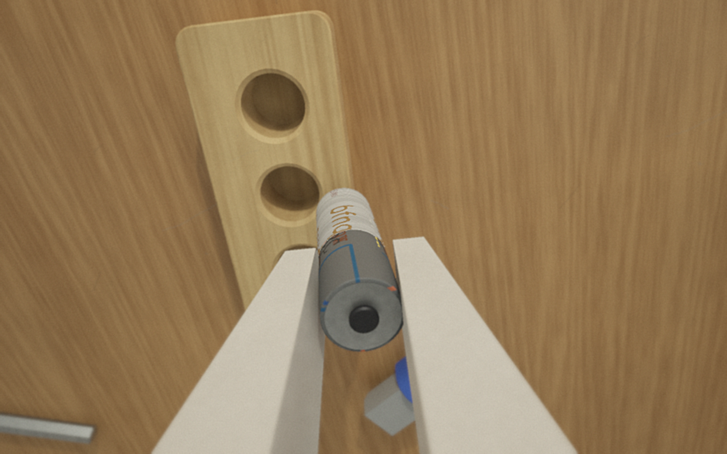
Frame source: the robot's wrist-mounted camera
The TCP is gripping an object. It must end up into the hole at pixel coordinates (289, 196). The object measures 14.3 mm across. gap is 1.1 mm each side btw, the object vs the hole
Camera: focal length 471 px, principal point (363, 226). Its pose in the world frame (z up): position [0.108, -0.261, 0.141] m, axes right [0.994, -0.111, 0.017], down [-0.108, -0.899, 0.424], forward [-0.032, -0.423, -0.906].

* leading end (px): (343, 213)
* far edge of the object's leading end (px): (338, 238)
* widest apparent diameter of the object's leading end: 54 px
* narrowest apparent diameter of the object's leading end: 51 px
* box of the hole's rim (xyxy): [259, 167, 319, 223]
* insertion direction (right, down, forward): [-0.02, -0.42, 0.91]
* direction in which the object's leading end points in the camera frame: [-0.11, -0.37, 0.92]
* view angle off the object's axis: 20°
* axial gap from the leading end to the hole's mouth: 7.4 mm
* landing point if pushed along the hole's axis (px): (343, 203)
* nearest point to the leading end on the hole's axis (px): (285, 206)

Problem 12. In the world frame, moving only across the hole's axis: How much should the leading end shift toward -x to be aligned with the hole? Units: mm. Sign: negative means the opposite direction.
14.6

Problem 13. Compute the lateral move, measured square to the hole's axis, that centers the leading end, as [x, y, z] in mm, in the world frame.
[-14.6, 3.8, 0.0]

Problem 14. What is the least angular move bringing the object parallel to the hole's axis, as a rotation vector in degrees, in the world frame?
[3, -5, 0]

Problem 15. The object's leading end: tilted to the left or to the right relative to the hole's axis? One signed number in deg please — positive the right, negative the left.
-4

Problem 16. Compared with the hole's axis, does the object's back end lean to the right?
yes

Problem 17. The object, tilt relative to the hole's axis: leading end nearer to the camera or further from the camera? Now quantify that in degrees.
further, 4°

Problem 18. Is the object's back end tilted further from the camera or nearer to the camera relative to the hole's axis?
nearer

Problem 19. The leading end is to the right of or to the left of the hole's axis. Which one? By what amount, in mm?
right, 15.0 mm

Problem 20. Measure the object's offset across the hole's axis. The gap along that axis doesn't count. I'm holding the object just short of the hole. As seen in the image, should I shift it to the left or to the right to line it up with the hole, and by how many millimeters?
To the left, 15.0 mm

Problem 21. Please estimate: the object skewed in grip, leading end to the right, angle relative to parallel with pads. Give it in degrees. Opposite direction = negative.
-5
